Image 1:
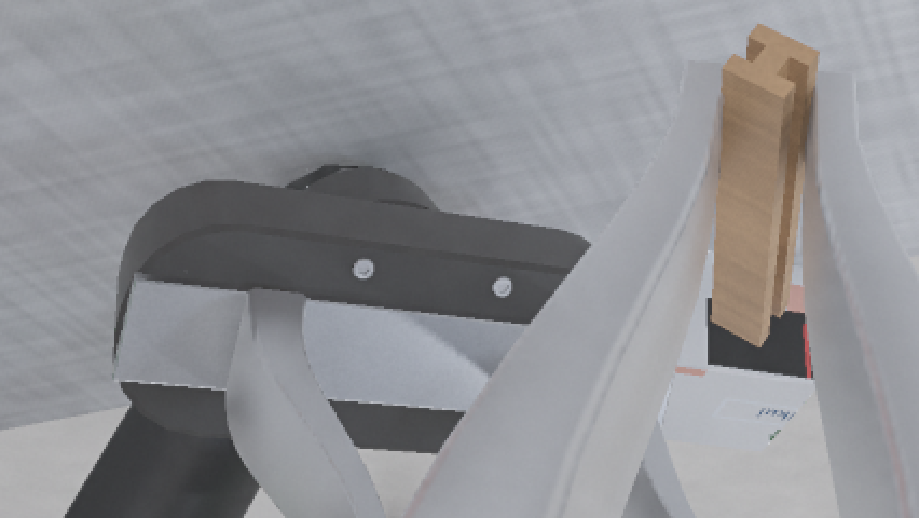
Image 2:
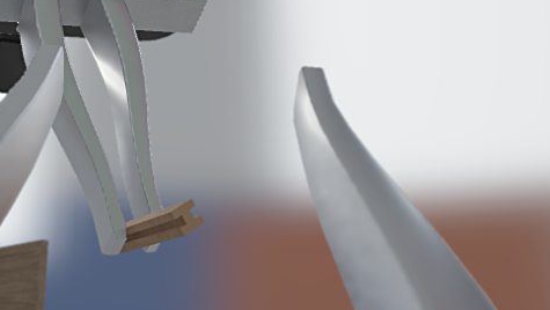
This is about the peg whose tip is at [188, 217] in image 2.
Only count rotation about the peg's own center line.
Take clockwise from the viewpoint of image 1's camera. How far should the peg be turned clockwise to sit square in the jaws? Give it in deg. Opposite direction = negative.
-27
